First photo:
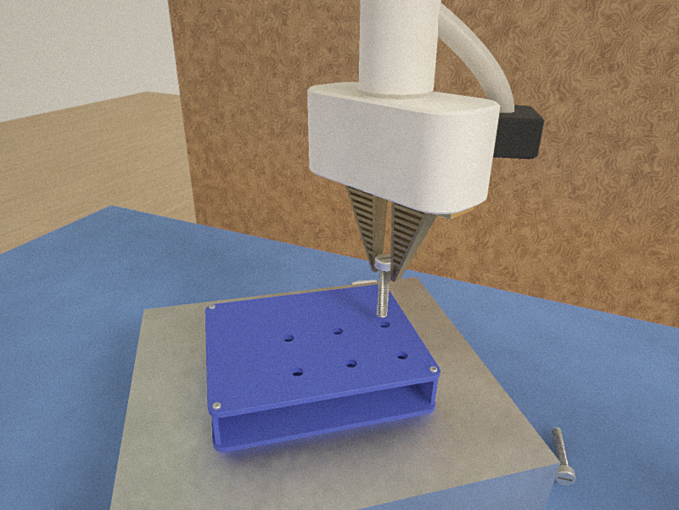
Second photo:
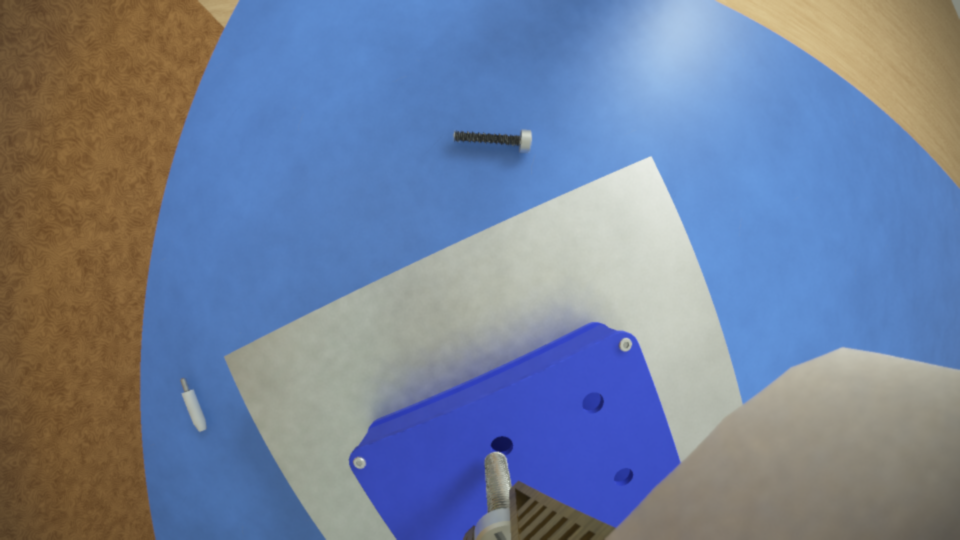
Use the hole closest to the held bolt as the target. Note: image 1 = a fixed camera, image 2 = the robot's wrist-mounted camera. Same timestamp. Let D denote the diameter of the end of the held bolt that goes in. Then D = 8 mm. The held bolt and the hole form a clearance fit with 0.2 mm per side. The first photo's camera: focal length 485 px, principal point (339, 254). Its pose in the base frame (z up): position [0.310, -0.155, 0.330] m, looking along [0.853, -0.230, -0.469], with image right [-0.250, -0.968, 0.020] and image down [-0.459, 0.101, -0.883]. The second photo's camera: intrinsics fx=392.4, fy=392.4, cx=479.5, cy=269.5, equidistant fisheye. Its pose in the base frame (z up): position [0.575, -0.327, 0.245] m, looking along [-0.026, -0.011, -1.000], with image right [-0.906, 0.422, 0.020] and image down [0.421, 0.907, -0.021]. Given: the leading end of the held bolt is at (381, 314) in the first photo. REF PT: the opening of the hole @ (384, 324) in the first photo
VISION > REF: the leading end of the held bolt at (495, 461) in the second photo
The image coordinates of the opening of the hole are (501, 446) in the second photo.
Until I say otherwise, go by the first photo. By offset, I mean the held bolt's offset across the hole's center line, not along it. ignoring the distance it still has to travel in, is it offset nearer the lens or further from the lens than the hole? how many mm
further from the lens, 2.8 mm
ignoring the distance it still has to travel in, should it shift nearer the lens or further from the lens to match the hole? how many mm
nearer the lens, 2.8 mm
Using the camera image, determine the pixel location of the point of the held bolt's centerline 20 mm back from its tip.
(383, 292)
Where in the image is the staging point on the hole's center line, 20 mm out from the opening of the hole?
(386, 302)
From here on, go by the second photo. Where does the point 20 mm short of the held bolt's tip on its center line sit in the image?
(499, 489)
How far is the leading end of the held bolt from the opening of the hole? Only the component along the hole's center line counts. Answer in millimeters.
6.7 mm
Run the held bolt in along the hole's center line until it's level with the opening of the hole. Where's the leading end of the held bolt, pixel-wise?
(494, 453)
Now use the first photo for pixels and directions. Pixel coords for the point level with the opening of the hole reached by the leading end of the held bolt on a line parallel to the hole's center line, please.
(381, 322)
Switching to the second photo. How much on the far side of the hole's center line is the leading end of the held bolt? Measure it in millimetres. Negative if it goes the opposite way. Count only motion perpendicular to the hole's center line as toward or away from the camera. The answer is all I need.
2.4
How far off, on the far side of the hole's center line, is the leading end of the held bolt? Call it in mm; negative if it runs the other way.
2.4
